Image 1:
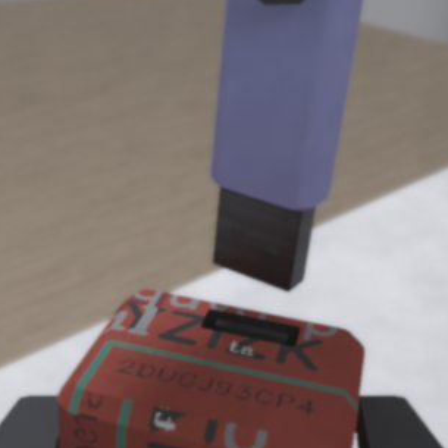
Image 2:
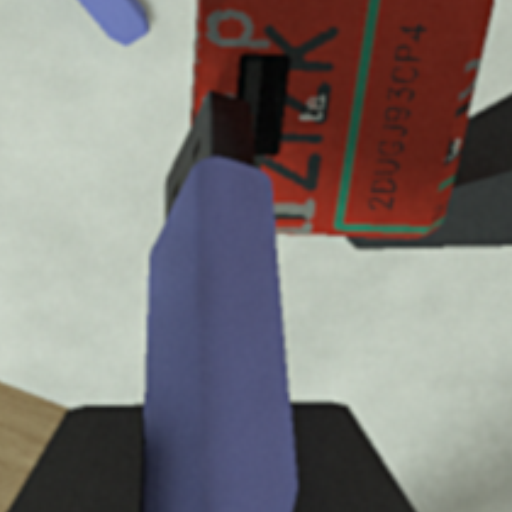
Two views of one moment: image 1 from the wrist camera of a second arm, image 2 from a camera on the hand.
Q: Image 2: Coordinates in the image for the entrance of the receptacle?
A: (260, 106)
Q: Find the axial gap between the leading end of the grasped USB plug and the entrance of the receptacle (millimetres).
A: 5
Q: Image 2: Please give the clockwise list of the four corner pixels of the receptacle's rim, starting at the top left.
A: (239, 52), (291, 54), (280, 157), (230, 155)
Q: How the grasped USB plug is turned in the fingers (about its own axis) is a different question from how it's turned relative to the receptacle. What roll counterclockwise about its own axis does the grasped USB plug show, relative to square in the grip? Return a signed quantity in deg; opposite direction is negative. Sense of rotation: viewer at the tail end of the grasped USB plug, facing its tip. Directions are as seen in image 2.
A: -23
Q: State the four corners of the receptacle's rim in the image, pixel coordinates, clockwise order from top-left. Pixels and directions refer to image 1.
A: (209, 308), (301, 326), (295, 347), (199, 327)
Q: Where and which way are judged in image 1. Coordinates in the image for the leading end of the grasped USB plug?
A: (257, 272)
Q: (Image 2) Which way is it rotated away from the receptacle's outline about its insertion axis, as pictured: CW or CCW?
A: CW
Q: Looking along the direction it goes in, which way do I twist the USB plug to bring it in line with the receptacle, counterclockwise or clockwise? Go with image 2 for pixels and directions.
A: Twist it 19° counterclockwise.
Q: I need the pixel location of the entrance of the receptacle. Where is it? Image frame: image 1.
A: (250, 327)
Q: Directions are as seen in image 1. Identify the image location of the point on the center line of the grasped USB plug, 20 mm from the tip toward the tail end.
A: (276, 128)
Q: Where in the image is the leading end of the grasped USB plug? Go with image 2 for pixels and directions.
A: (207, 141)
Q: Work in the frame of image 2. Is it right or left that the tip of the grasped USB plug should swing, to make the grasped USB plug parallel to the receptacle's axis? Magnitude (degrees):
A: 0°
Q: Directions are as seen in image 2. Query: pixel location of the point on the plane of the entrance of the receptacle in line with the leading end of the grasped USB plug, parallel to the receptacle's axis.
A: (206, 111)
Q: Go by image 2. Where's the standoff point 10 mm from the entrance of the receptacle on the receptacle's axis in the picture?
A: (265, 166)
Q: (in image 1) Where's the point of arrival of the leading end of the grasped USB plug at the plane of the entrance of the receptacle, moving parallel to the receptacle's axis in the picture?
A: (253, 306)
